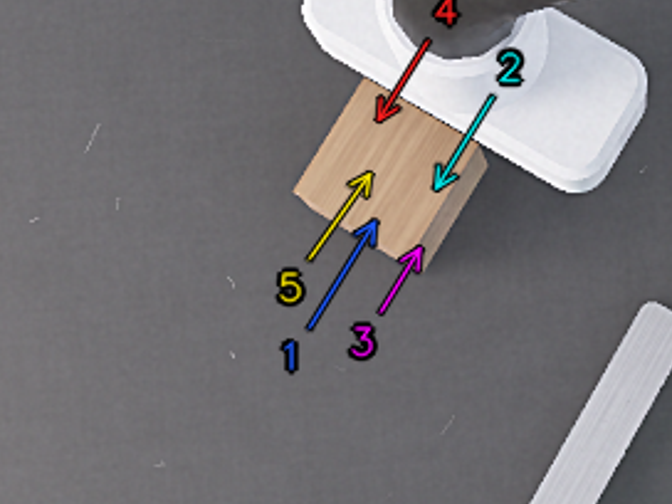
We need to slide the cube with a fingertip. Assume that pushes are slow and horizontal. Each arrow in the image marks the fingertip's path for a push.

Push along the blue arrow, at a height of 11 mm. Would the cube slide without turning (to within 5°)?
Yes.
